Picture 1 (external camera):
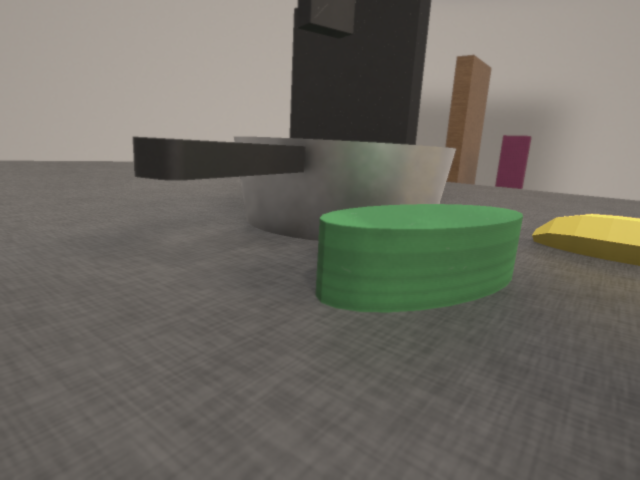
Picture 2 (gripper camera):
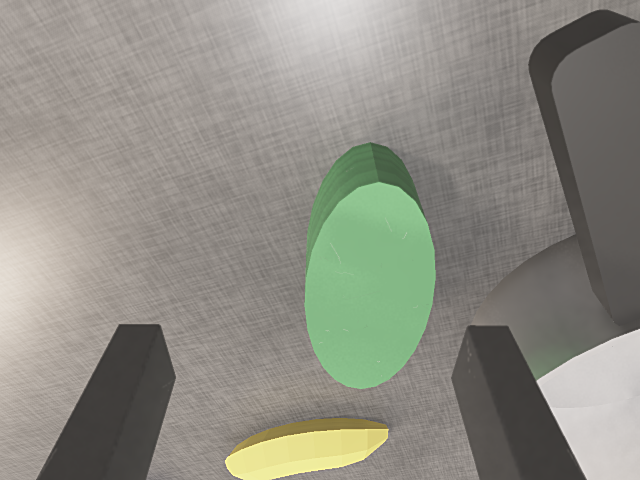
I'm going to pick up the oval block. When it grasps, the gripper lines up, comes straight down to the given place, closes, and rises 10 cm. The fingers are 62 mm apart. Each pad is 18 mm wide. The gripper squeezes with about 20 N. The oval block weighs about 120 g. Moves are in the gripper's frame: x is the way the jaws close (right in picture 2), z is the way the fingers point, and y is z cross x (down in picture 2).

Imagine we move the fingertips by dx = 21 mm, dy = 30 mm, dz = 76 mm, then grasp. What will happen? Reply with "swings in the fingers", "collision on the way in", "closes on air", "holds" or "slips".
holds
